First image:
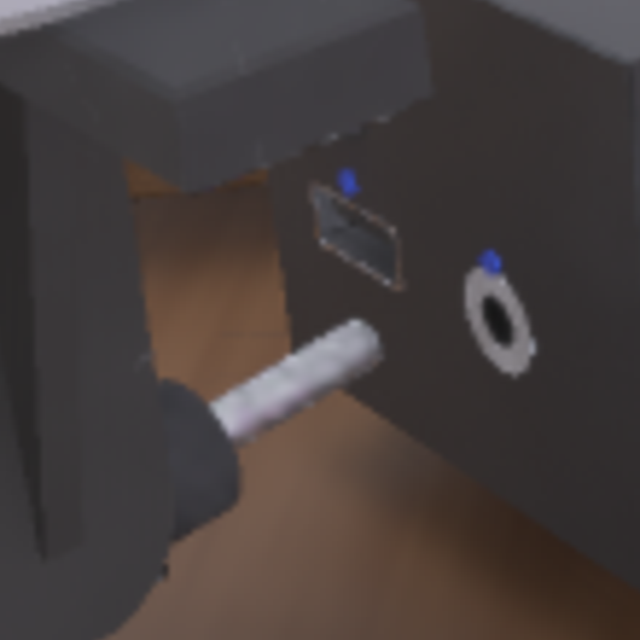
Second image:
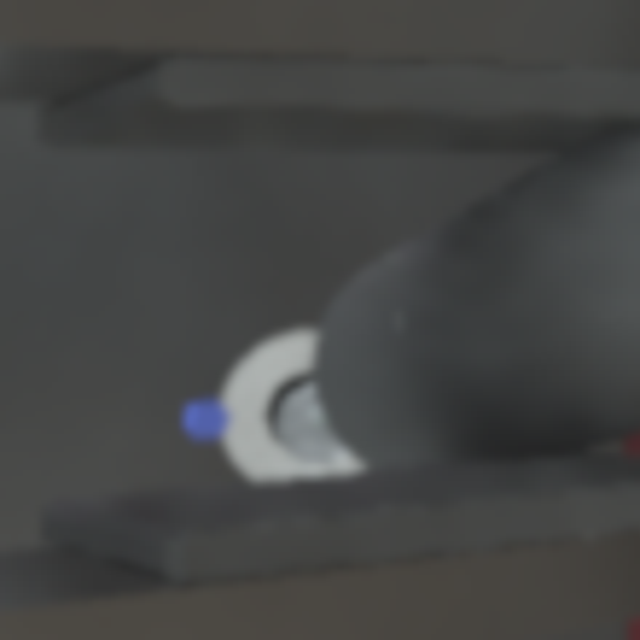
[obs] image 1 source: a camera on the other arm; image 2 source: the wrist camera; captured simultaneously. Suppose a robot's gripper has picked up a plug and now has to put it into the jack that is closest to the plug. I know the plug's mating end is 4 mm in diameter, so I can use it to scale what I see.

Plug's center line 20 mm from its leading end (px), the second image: [462, 360]
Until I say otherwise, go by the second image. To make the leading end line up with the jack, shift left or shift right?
Right
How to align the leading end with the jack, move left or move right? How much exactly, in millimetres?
2.8 mm right
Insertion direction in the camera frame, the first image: [0.83, -0.32, 0.46]
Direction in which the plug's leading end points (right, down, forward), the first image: [0.71, -0.40, 0.59]
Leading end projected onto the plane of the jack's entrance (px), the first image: [495, 289]
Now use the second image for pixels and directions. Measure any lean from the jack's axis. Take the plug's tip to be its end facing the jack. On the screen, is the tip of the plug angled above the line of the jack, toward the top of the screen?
No
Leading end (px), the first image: [367, 341]
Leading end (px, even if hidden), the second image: [316, 426]
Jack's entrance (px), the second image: [310, 411]
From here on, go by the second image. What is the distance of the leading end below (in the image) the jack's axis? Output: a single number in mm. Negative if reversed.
0.1
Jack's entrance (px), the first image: [498, 320]
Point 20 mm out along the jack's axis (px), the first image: [282, 410]
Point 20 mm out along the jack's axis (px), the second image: [429, 430]
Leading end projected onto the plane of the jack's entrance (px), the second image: [253, 415]
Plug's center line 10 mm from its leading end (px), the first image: [272, 398]
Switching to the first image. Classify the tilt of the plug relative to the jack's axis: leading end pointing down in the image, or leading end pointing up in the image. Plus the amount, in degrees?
7° up
